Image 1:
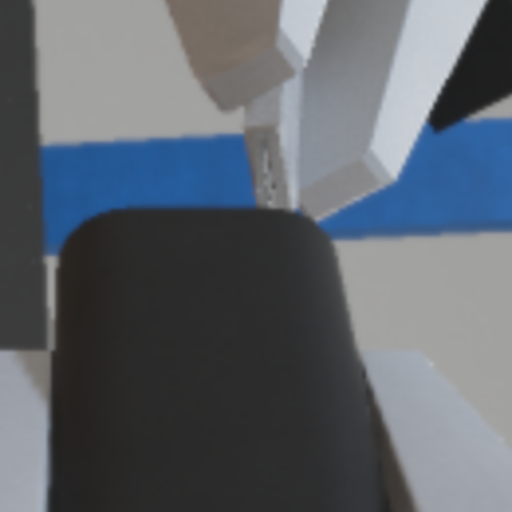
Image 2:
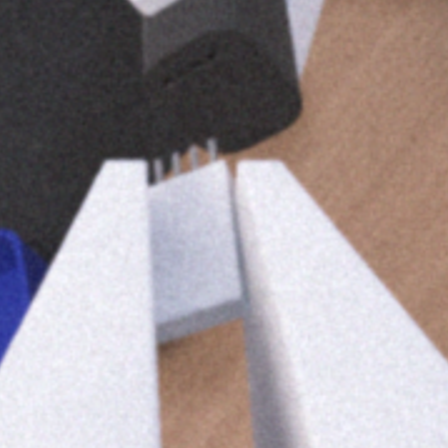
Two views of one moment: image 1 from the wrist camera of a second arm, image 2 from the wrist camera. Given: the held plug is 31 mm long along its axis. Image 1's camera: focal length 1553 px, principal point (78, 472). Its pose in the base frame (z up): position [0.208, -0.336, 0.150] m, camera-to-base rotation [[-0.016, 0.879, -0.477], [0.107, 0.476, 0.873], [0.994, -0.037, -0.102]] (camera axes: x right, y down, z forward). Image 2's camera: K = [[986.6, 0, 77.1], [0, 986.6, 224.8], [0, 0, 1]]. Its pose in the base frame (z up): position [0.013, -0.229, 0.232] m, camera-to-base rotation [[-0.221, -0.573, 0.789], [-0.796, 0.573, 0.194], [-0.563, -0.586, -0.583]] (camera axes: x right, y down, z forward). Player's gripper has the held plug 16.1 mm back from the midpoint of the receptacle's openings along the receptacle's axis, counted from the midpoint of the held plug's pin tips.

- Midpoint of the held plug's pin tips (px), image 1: (266, 220)
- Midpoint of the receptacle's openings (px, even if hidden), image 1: (280, 311)
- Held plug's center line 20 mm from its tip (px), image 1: (275, 97)
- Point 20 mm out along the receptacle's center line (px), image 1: (261, 186)
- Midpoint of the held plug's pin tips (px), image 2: (185, 151)
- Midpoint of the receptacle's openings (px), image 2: (190, 69)
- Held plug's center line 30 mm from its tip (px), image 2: (198, 313)
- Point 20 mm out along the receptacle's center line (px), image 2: (195, 170)
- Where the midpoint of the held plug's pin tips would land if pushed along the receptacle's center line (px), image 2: (181, 72)
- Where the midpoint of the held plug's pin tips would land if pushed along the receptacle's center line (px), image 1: (282, 323)
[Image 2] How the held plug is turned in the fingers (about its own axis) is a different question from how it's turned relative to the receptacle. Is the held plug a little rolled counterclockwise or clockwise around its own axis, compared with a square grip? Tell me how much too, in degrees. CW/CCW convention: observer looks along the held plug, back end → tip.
Counterclockwise, 25°
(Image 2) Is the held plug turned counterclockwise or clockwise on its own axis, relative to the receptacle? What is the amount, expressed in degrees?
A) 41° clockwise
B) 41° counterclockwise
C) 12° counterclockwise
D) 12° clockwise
D
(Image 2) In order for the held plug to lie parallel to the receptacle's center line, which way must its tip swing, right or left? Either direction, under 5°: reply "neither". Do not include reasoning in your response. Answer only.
neither
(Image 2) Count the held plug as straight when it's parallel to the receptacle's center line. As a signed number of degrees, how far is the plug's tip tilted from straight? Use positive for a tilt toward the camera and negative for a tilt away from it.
-9°
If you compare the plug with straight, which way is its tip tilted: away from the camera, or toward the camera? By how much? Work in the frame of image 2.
Away from the camera, 9 degrees
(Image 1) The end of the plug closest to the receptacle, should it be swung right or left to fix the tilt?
It should be swung right.
